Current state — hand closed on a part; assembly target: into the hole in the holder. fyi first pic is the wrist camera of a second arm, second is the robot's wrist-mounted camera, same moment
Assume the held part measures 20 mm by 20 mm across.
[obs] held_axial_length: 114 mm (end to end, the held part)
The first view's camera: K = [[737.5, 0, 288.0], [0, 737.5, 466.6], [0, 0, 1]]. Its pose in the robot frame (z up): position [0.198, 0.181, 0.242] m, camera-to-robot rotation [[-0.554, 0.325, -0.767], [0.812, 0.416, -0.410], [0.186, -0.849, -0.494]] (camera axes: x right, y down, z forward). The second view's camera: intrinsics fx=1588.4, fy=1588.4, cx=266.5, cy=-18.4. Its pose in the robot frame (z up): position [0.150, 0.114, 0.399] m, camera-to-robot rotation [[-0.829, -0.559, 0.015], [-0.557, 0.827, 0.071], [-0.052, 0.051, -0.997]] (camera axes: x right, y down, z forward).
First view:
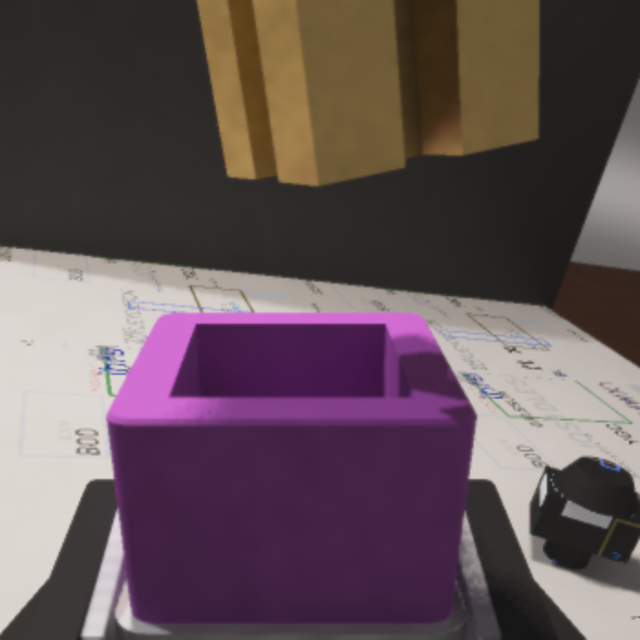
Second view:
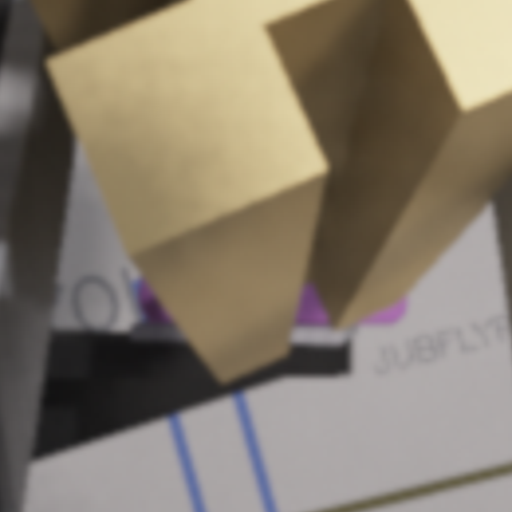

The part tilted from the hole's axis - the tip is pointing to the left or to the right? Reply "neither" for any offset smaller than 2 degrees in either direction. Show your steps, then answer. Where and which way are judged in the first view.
Tip at (370, 159)
10 mm back along its center line: (358, 29)
If it were straight, that would be at (376, 27)
The difference has a component of 18.1 px to the left
At about 12.22 px/mm, that's 18.1 / 12.22 = 1.5 mm
Its tail end leans asin(1.5 / 10) = 9° that way, so its tip points to the right
Answer: right

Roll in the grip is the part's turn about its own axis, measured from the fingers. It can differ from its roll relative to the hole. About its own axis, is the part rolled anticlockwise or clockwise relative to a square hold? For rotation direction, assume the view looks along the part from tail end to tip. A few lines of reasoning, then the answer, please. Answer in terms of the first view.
Across its tip, its midline runs from (266, 180) to (464, 139)
Square in the fingers, that would run from (258, 177) to (484, 141)
So it's rolled about 24° anticlockwise
Answer: anticlockwise

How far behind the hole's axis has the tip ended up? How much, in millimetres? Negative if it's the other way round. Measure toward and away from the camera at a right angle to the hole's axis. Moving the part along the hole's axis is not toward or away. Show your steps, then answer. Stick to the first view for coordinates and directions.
Tip at (370, 159), hole at (291, 355)
Gap along the axis ≈ 18.2 mm
Pushed straight in, it lands at (360, 355)
Its miss has a component of 1.6 px away from the viewer
Scale that way ≈ 3.37 px/mm
Offset = 1.6 / 3.37 = 0.5 mm
Answer: +0.5

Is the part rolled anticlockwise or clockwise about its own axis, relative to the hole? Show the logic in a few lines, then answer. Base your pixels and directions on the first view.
Across its tip, its midline runs from (266, 180) to (464, 139)
Matched to the hole, that would run from (258, 177) to (484, 141)
So it's rolled about 24° anticlockwise
Answer: anticlockwise
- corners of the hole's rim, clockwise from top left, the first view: (195, 323), (385, 323), (414, 397), (168, 397)
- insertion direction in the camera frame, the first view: [0.00, 0.88, 0.47]
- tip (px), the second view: (271, 254)
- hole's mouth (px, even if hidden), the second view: (273, 188)
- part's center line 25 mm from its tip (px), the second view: (272, 222)
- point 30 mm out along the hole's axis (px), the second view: (269, 186)
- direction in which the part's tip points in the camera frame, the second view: [0.00, 0.28, 0.96]
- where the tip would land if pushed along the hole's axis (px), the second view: (273, 248)

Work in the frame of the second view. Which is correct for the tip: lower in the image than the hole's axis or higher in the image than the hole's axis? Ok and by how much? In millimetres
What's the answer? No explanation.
lower, 7.0 mm
